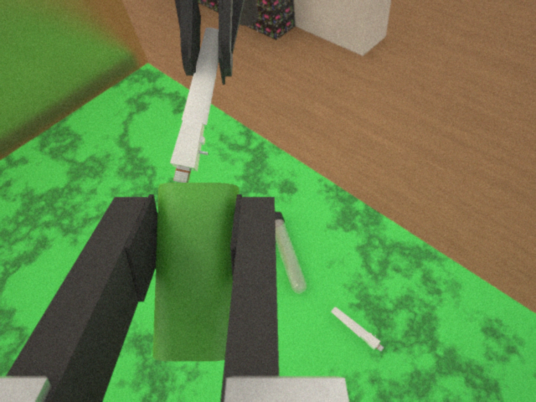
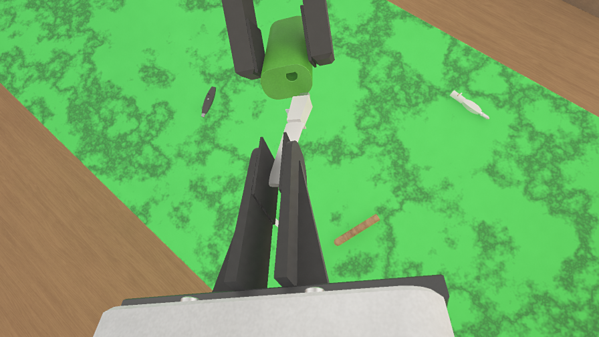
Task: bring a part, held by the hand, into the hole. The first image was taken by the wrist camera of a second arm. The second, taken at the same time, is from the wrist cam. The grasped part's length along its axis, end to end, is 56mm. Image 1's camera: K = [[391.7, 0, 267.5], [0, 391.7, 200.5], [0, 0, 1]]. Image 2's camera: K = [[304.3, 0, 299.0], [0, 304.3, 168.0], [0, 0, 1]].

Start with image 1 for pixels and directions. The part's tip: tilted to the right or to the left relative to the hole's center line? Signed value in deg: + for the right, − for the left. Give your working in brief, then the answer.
Tip at [180, 182]
50 mm back along its center line: [211, 46]
If it were straight, that would be at [184, 45]
The difference has a component of 26.7 px to the right
At about 2.85 px/mm, that's 26.7 / 2.85 = 9.4 mm
Its back end leans asin(9.4 / 50) = 11° that way, so its tip points to the left
Final answer: -11

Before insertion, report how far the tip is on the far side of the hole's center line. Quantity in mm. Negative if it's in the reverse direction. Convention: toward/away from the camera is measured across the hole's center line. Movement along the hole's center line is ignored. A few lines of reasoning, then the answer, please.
Image 1: tip at [180, 182], hole at [186, 185]
Image 2: tip at [305, 94], hole at [291, 76]
Let g be the gap along the axis, d the offset away from image 1's camera, and s the offset to the right in image 1
s ≈ -2.1 mm
In image 1 it looks 1.0 mm out along the axis: 0.99 g - 0.16 d = 1.0
In image 2 it looks 8.3 mm out along the axis: 0.54 g + 0.72 d + 0.43 s = 8.3
Solving: g = 2.7 mm, d = 10.7 mm
Final answer: +10.7

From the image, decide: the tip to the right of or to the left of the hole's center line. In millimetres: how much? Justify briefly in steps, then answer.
Tip at [180, 182], hole at [186, 185]
Gap along the axis ≈ 2.7 mm
Pushed straight in, it lands at [180, 190]
Its miss has a component of 6.4 px to the left
Scale that way ≈ 3.09 px/mm
Offset = 6.4 / 3.09 = 2.1 mm
Final answer: 2.1 mm left

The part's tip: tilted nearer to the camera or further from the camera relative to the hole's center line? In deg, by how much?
3 degrees further
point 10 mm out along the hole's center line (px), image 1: [187, 154]
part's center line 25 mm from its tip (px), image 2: [293, 129]
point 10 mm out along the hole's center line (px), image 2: [290, 88]
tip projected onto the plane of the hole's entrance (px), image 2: [305, 91]
